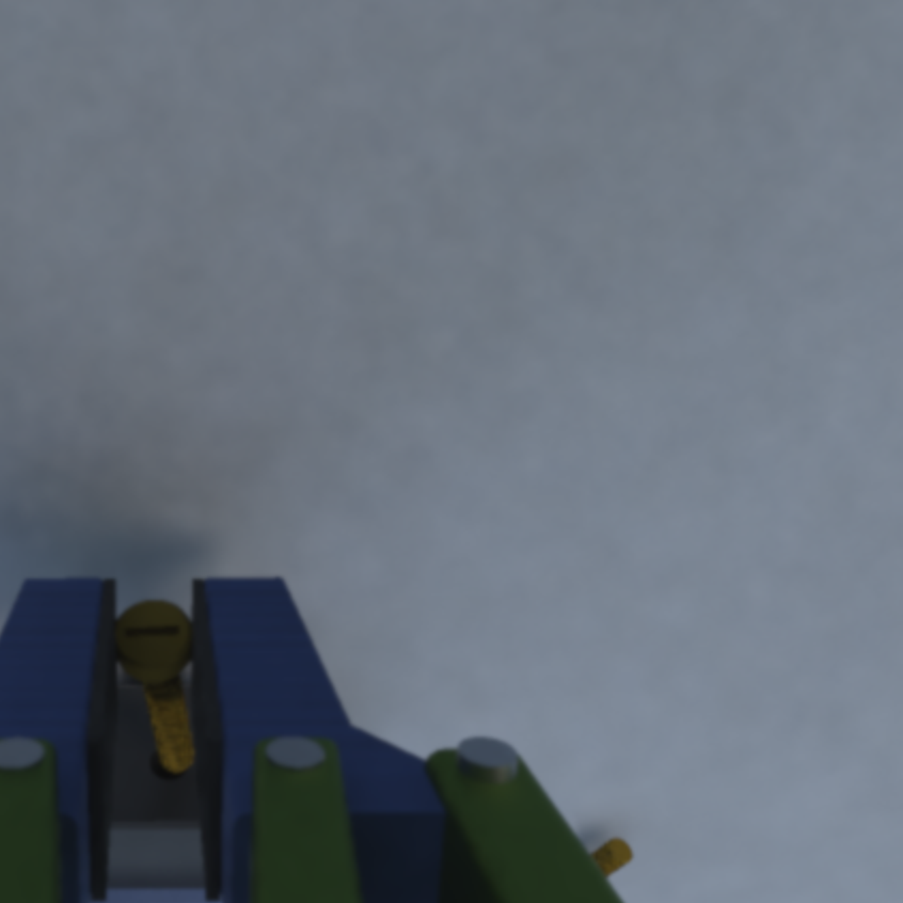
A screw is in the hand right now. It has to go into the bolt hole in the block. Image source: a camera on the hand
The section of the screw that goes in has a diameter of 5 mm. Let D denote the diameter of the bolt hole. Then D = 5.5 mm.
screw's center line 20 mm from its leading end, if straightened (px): (176, 678)
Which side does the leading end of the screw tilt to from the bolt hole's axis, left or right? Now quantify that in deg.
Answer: 5° right
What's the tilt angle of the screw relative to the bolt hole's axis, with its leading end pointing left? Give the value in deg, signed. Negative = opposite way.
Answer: -5
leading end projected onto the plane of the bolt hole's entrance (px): (176, 764)
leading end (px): (176, 755)
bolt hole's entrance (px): (169, 762)
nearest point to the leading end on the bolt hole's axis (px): (168, 753)
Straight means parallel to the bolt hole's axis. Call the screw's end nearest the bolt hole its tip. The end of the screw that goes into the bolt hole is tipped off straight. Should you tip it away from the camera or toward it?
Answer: toward
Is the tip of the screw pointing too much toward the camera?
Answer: No
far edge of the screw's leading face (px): (176, 739)
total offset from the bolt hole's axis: 1.1 mm
